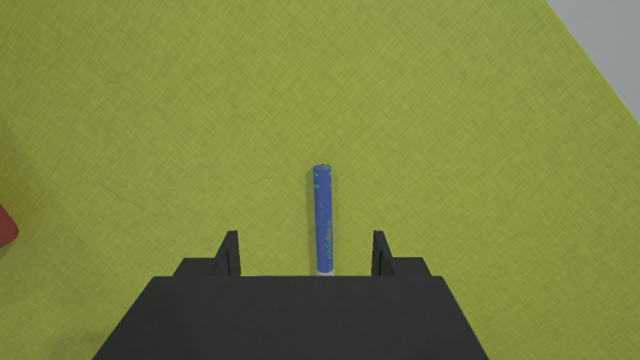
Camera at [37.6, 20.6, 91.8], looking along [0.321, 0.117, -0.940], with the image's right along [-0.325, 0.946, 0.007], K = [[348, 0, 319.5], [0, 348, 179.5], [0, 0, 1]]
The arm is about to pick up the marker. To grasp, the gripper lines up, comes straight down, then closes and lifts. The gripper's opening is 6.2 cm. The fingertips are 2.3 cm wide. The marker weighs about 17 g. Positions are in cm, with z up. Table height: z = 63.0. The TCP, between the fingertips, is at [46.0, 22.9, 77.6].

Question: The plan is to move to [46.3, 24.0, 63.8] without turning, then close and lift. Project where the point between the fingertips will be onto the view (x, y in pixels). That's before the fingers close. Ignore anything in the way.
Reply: [322, 171]

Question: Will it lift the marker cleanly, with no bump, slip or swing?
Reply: Yes
